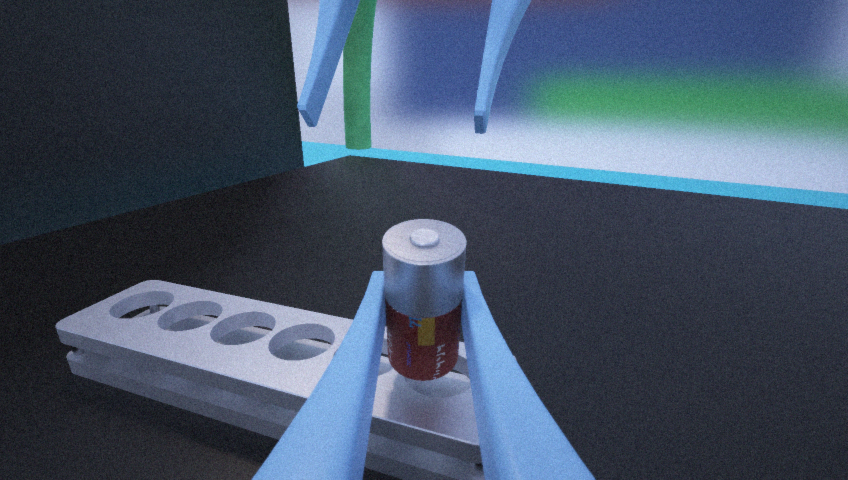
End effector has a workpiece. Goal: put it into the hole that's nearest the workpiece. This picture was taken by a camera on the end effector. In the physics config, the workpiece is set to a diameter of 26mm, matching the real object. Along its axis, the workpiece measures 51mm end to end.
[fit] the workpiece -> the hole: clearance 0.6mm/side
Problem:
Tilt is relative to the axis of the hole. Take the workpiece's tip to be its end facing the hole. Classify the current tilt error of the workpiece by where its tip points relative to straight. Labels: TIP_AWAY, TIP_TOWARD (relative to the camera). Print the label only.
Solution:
TIP_AWAY
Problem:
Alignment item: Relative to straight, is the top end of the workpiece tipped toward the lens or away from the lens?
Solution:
The top end is tipped 11.5° toward the lens.
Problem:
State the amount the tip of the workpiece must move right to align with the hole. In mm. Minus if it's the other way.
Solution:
6.2
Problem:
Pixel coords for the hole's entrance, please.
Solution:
x=439, y=372
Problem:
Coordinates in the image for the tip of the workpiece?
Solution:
x=423, y=353
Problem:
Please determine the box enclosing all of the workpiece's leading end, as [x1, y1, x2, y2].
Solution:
[387, 328, 458, 381]
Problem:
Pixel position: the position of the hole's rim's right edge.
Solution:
x=475, y=373
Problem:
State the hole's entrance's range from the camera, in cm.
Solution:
17.3 cm
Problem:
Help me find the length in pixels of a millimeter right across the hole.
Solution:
2.7
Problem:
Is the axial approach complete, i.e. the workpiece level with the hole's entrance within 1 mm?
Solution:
no
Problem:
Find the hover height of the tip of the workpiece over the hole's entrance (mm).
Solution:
8.6 mm
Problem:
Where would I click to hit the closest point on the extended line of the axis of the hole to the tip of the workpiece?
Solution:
x=439, y=353
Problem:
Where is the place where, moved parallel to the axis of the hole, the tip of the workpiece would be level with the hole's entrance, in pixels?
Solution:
x=423, y=372
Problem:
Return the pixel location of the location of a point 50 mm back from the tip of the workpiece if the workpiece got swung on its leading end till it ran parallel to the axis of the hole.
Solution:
x=423, y=225
